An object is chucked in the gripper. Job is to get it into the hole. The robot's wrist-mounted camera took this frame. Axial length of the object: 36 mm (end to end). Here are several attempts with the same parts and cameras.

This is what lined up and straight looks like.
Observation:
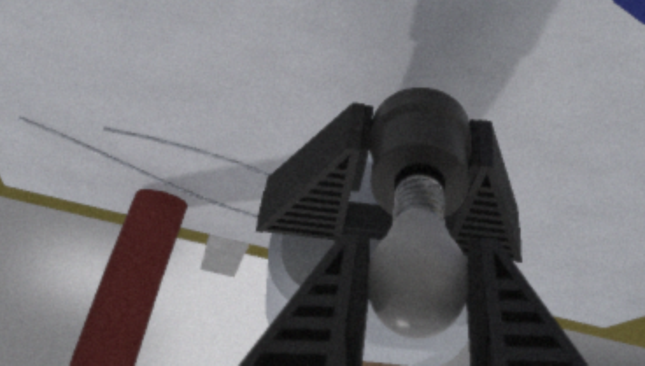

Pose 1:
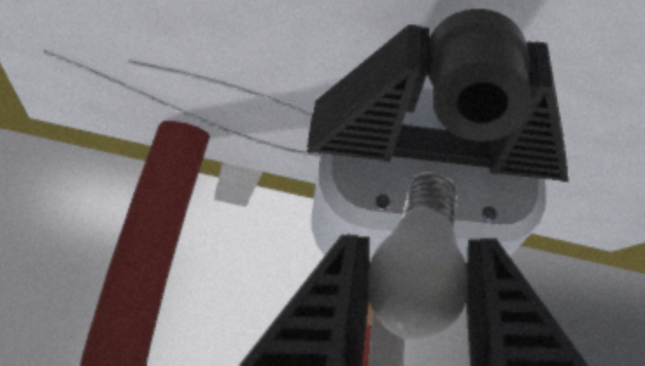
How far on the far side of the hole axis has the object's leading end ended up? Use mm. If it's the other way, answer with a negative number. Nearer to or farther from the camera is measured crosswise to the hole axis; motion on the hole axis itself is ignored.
15.5
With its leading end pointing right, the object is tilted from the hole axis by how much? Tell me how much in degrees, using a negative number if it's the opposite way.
8
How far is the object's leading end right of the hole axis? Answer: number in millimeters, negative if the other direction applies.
-13.0
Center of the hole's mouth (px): [482, 103]
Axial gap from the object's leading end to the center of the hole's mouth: 11.7 mm

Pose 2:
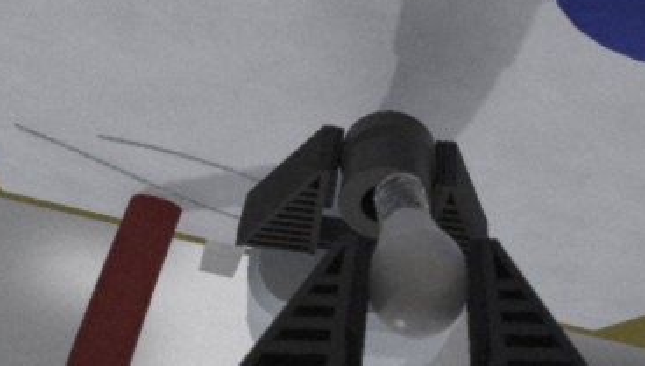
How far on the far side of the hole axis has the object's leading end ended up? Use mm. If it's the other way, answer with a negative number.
-13.0
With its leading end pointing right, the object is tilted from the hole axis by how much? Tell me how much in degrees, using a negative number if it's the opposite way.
-12
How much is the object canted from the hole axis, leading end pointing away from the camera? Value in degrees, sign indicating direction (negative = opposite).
-2
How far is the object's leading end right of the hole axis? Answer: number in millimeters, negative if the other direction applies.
3.3
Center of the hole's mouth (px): [384, 204]
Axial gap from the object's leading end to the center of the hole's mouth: 9.9 mm

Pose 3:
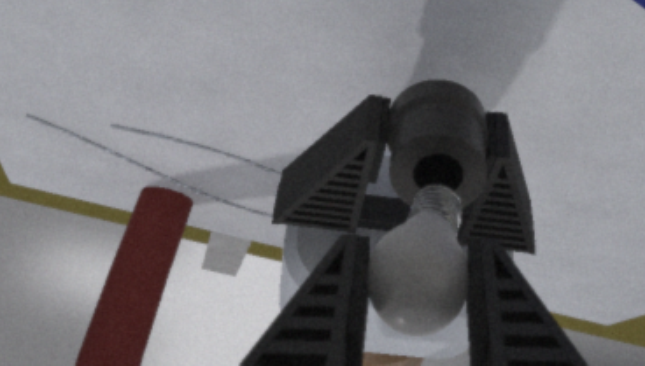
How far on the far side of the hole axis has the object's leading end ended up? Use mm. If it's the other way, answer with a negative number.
4.0
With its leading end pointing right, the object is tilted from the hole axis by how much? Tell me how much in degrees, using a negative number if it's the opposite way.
10
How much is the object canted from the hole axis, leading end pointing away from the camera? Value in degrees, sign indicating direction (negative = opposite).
8
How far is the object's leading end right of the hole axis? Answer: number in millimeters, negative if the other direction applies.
-0.1
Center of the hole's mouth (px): [438, 174]
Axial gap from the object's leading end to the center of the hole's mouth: 6.0 mm

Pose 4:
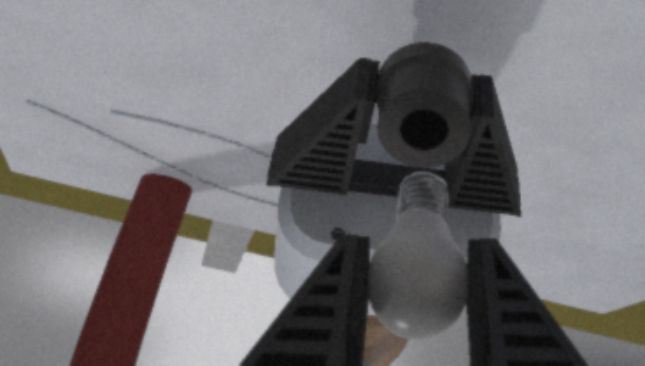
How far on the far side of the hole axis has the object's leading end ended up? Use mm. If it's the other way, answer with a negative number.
5.7
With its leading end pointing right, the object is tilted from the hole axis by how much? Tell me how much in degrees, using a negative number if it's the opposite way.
2
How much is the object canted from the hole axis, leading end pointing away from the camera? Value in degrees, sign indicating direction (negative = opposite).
-4
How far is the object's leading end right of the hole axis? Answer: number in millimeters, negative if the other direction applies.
0.1
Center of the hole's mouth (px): [424, 130]
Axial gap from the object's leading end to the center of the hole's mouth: 15.5 mm

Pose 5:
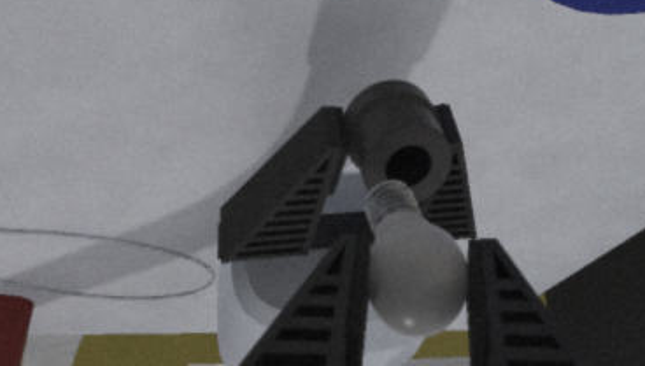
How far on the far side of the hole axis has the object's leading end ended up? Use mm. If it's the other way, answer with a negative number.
-3.1
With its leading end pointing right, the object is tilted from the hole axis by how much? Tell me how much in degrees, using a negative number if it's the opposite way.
0
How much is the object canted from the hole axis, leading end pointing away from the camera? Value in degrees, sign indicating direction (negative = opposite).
0
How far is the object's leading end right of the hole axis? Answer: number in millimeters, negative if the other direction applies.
-7.9
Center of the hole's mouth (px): [408, 166]
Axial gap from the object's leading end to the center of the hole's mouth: 12.0 mm

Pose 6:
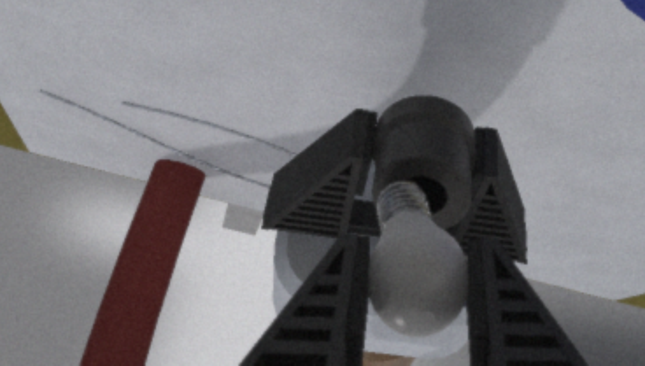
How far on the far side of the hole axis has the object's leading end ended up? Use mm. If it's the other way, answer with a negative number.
0.5
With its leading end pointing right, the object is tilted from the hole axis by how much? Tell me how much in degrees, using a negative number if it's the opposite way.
-12
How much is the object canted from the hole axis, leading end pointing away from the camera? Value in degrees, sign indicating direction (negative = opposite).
9
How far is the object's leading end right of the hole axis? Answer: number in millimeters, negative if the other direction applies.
-5.0
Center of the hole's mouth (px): [421, 196]
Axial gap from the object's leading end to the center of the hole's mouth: 1.5 mm

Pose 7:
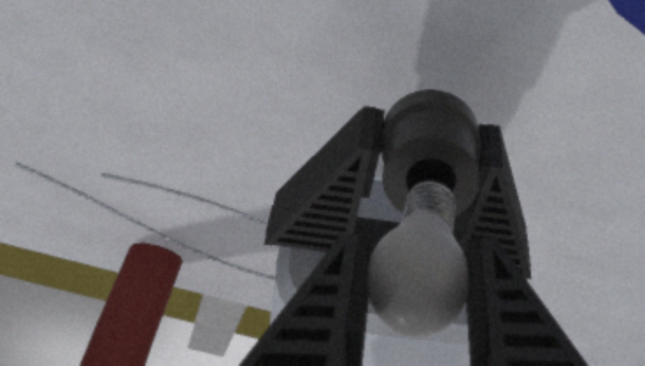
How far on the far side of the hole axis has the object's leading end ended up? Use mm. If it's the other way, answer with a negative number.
1.8
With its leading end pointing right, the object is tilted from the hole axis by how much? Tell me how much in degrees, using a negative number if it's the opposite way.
7
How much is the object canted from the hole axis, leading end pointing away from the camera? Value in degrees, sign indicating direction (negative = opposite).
0
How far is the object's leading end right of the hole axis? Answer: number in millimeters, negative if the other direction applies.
0.0
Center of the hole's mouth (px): [430, 180]
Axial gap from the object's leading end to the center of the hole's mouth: 5.9 mm
